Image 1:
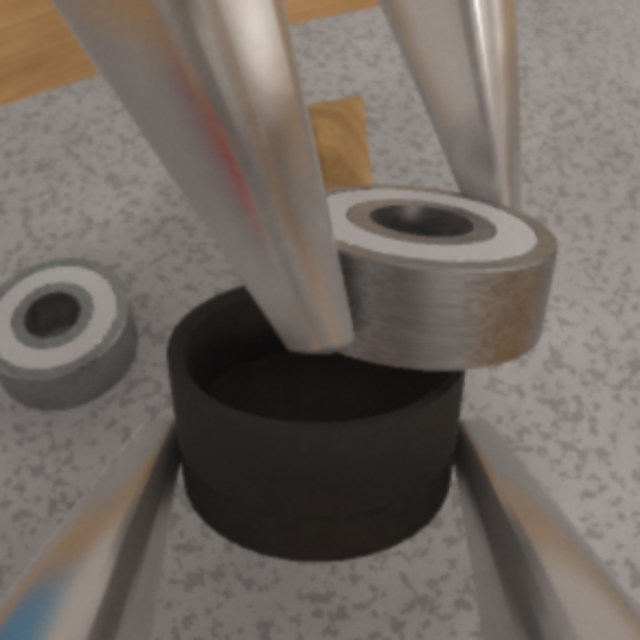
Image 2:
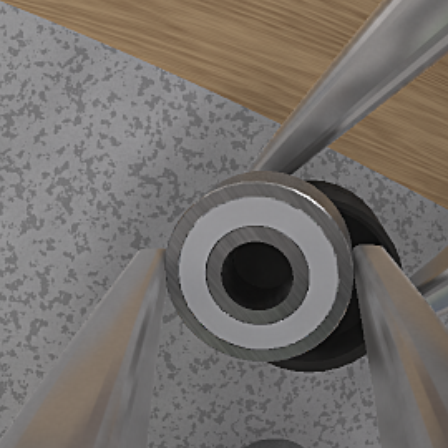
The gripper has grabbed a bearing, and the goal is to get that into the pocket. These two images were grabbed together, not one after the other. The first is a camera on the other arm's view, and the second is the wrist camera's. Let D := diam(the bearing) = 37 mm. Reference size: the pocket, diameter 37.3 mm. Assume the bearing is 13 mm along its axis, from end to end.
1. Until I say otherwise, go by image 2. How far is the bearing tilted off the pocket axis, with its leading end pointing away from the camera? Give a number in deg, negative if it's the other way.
-0.1

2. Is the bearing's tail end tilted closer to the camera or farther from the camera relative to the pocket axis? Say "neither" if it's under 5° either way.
neither

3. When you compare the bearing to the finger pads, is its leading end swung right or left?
right

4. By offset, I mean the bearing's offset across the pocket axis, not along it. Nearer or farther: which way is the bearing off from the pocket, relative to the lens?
Nearer

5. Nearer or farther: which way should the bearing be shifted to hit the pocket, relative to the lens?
Farther

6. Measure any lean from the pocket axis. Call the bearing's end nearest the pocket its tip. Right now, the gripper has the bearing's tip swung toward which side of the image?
Right
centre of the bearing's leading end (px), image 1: [411, 307]
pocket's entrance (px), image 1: [317, 339]
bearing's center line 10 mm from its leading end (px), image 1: [419, 240]
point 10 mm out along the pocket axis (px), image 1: [317, 274]
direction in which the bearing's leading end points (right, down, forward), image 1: [-0.05, 0.85, 0.53]
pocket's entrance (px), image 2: [311, 289]
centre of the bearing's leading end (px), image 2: [265, 257]
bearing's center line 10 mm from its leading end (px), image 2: [258, 271]
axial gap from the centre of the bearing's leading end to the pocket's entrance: 4.0 mm
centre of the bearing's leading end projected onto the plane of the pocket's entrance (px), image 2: [265, 251]
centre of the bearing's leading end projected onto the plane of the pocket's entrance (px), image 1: [409, 331]

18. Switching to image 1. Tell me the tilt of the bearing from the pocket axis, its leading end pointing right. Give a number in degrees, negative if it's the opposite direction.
-2.8

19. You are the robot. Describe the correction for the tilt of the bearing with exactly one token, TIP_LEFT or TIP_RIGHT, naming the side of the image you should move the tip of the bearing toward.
TIP_RIGHT

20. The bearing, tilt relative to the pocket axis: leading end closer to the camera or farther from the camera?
closer

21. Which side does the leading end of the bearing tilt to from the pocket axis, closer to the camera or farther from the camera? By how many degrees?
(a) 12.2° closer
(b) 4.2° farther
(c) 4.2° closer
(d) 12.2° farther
c
